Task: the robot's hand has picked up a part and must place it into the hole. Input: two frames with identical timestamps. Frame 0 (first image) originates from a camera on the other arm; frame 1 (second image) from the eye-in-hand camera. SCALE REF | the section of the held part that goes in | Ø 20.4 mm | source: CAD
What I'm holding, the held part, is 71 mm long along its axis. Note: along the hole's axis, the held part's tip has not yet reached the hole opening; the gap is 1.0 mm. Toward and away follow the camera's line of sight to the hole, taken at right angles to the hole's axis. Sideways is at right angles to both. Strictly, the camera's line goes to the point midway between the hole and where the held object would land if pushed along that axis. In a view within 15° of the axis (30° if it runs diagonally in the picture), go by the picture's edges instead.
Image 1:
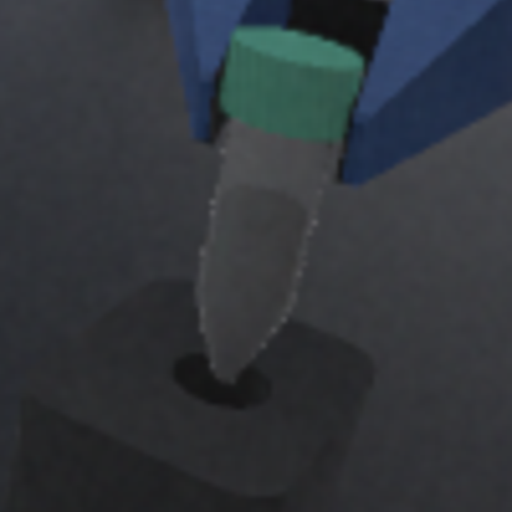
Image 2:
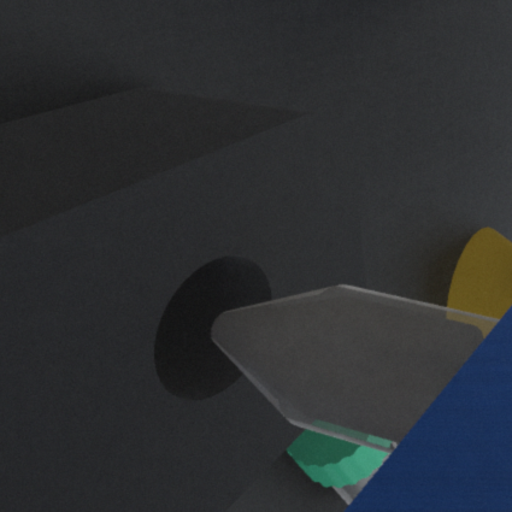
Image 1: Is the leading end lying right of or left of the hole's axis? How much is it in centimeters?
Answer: 0.01 cm right
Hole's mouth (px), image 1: (222, 379)
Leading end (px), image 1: (223, 375)
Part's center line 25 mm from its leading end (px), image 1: (250, 268)
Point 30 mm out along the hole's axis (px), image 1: (254, 250)
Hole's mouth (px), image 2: (219, 327)
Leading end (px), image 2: (224, 327)
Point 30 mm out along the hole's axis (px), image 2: (392, 372)
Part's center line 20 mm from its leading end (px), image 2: (337, 356)
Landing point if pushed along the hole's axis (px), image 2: (219, 326)
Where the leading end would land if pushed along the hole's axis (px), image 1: (222, 379)
